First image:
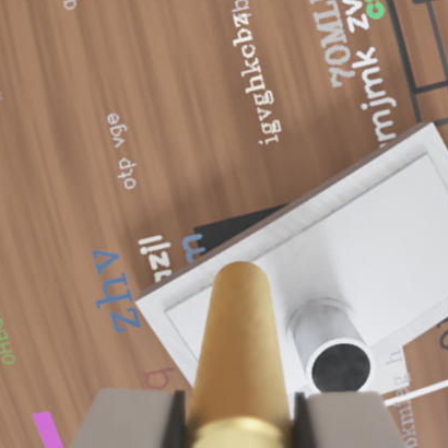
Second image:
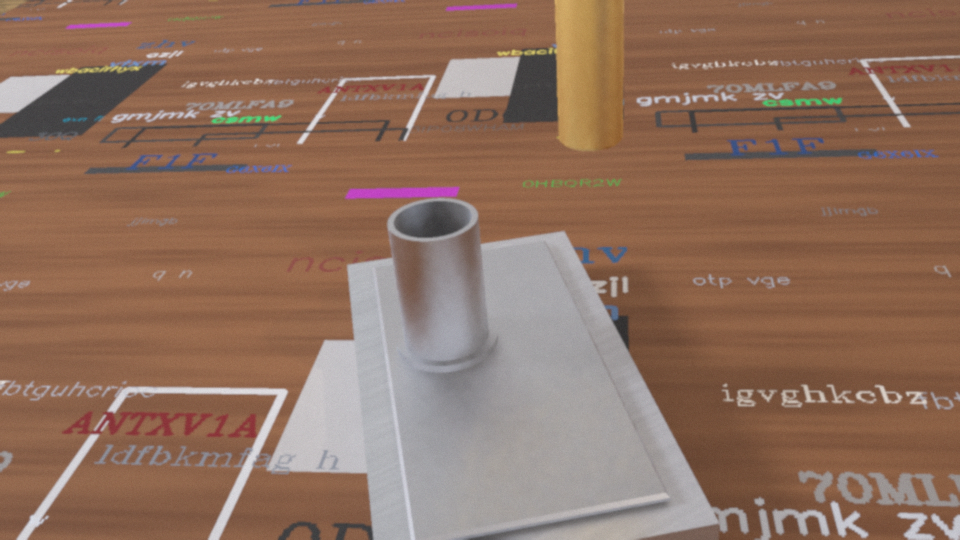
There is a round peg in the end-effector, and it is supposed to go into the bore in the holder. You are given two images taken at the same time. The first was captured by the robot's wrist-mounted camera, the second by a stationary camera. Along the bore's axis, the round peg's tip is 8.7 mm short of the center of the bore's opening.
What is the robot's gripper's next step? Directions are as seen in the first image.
Swing the round peg's rear end 2 deg right, pivoting on its tip. Move the round peg 17.7 mm right and 36.3 mm to the far side. Then guide it straight in.
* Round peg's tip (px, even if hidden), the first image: [241, 287]
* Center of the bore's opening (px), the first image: [341, 370]
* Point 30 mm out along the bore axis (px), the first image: [365, 419]
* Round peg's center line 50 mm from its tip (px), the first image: [240, 365]
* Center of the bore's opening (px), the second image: [432, 218]
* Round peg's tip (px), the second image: [590, 140]
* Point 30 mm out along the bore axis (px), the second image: [417, 90]
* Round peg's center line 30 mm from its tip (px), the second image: [589, 9]
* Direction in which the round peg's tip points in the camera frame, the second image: [0.07, 0.87, 0.48]
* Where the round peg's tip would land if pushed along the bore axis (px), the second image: [591, 174]
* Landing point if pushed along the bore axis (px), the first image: [239, 278]
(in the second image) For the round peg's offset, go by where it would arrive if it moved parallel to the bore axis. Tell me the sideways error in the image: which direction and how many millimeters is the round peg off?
Right, 36.9 mm
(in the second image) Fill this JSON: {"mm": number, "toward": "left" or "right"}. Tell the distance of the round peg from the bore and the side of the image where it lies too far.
{"mm": 36.9, "toward": "right"}
